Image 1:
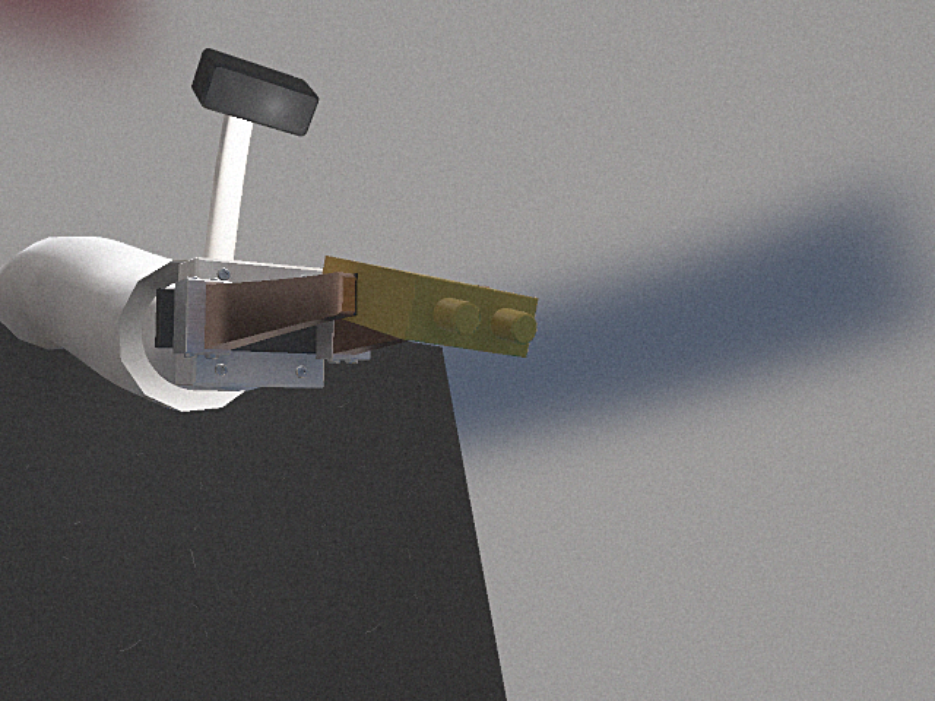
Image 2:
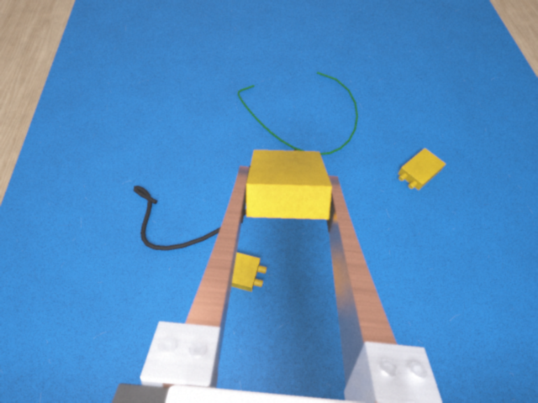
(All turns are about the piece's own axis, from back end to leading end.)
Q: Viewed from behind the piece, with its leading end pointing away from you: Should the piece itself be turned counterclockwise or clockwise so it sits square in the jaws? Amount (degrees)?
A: 4.9 degrees clockwise
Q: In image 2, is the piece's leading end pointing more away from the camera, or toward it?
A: Away
